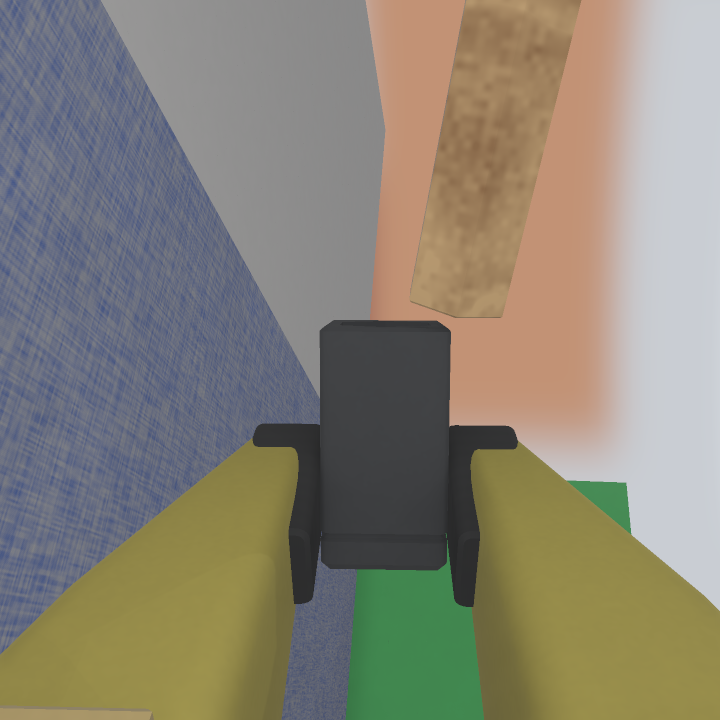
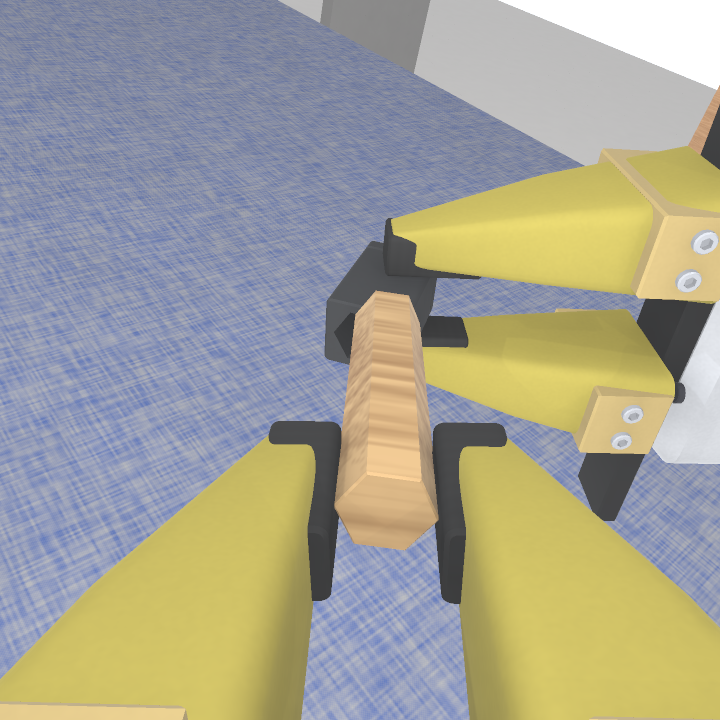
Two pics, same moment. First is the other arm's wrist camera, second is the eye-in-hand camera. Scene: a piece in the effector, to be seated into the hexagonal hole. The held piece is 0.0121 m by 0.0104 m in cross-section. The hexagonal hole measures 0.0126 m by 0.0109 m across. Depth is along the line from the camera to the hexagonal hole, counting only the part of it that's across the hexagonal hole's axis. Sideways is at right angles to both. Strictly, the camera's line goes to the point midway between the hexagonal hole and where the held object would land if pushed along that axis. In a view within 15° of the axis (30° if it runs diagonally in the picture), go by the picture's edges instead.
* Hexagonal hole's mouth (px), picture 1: (385, 323)
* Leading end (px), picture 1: (454, 302)
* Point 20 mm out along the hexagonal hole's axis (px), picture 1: (386, 157)
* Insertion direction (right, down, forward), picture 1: [0.00, 0.99, 0.11]
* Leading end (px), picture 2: (387, 318)
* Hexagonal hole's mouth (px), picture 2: (363, 339)
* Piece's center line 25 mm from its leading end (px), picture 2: (387, 385)
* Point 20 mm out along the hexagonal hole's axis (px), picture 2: (327, 400)
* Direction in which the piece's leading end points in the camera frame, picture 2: [0.03, -0.46, 0.89]
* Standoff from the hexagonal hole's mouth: 3 mm
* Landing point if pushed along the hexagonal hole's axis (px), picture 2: (391, 311)
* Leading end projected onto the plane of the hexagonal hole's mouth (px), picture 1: (453, 326)

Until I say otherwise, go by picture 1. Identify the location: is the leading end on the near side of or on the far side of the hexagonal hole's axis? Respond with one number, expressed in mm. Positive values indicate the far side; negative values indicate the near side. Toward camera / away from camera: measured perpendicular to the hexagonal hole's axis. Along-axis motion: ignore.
-5

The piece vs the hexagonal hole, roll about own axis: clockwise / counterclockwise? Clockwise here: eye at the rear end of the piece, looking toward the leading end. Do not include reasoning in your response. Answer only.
Clockwise

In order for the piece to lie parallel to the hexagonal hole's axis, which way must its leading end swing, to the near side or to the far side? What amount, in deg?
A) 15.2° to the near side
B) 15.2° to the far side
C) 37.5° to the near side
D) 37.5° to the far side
A

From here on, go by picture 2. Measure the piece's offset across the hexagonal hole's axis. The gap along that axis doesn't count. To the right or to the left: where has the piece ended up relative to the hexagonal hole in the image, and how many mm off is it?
To the right, 2 mm

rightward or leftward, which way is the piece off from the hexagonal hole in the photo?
rightward
